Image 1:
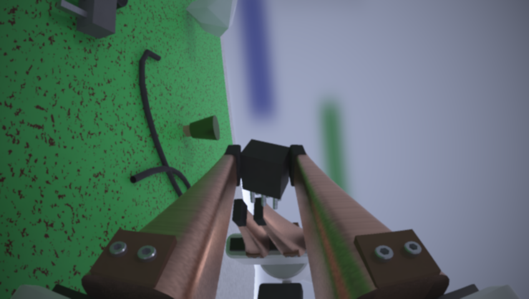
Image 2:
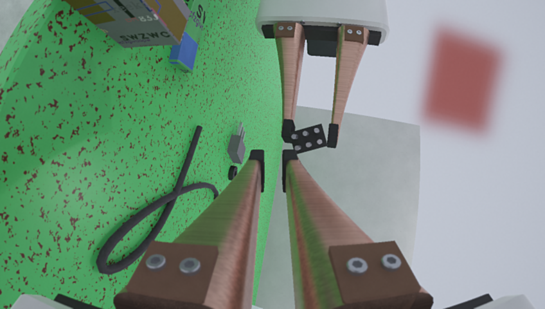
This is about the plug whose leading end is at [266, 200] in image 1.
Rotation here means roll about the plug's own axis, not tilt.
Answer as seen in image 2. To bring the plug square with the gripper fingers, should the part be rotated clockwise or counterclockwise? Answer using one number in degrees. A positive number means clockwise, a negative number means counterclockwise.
21
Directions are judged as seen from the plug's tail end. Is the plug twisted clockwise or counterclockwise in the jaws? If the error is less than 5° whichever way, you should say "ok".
clockwise
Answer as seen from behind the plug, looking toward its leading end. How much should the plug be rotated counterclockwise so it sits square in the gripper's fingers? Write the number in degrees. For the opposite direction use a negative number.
21
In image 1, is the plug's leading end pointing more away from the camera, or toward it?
away
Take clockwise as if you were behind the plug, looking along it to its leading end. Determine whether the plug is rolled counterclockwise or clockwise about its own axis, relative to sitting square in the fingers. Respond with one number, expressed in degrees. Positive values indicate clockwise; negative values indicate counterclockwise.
21
